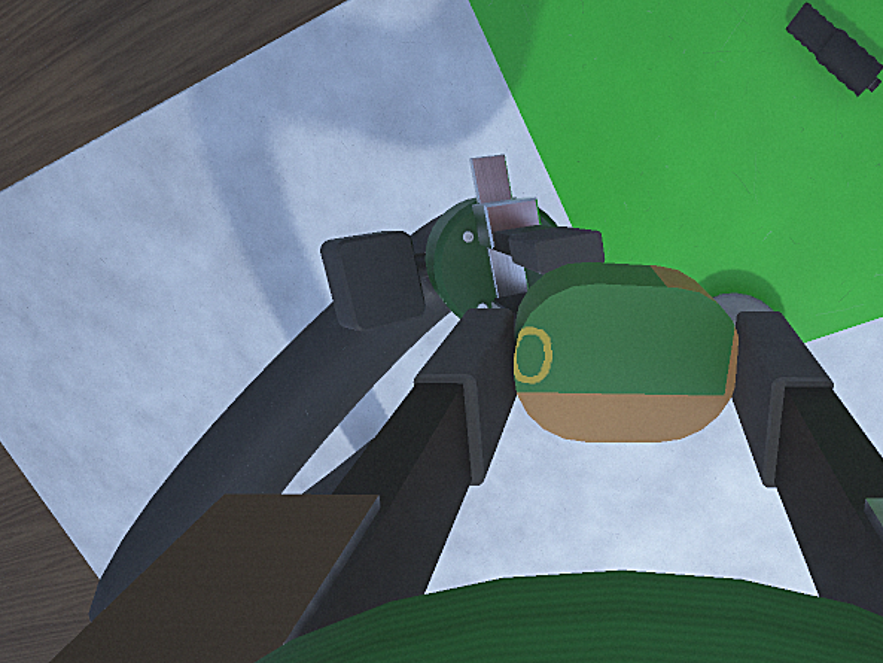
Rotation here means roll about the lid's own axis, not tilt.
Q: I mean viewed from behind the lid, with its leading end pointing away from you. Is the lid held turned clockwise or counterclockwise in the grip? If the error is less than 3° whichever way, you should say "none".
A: clockwise
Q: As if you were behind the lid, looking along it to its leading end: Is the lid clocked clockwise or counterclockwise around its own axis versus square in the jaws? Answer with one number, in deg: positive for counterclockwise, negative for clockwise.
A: -4
